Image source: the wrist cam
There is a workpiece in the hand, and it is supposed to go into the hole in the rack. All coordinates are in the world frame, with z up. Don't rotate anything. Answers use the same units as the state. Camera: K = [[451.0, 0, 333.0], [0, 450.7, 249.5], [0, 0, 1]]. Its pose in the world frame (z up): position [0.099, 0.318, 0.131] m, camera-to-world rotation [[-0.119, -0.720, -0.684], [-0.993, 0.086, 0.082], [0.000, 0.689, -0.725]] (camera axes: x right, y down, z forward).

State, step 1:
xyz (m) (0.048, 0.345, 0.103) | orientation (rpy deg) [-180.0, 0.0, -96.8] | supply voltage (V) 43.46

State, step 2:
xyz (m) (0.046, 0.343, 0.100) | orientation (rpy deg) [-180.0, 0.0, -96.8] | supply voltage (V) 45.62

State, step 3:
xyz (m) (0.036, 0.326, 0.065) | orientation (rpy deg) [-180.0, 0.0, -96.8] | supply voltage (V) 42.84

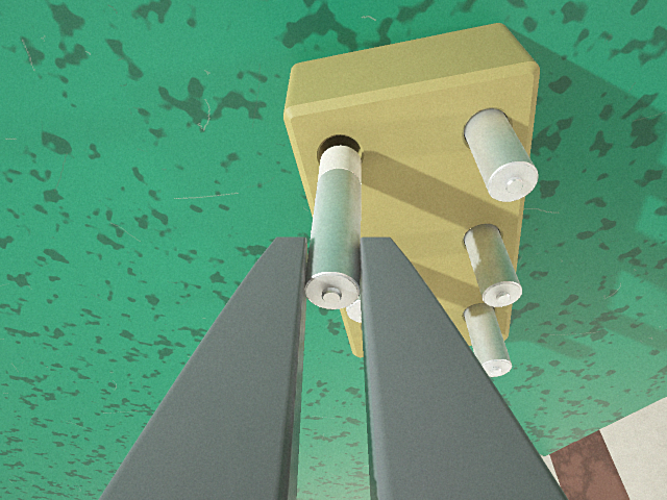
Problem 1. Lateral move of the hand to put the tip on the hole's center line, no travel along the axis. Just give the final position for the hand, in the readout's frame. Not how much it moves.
(0.036, 0.326, 0.065)
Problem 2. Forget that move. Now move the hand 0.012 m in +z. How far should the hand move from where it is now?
(0.000, 0.000, 0.012)
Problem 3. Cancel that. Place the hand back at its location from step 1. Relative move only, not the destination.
(0.012, 0.019, 0.038)
